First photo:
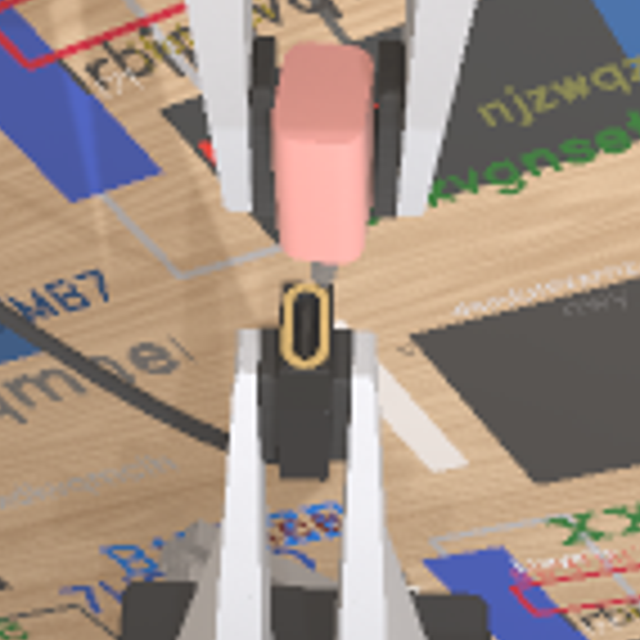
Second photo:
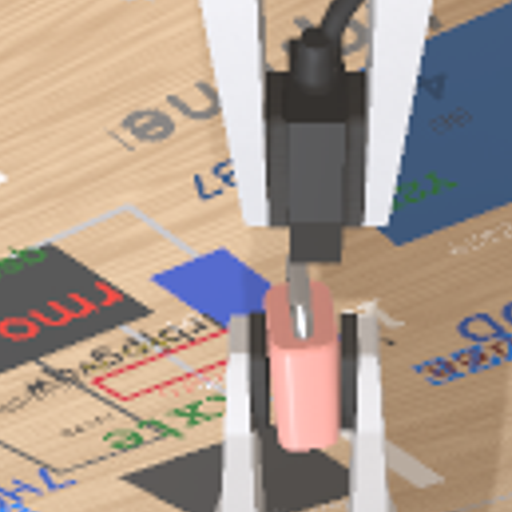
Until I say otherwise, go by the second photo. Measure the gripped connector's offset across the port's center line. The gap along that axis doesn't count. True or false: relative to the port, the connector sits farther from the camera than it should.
True
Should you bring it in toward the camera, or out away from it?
In toward the camera
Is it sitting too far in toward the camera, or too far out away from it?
Too far out away from it
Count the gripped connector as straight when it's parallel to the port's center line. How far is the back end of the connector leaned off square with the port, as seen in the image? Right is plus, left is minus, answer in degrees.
2°
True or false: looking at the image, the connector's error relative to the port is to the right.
False
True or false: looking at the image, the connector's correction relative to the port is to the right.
True
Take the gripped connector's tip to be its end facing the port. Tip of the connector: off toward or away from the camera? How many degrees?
Away, 5°
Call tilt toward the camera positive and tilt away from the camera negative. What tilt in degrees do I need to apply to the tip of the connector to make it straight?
+5°
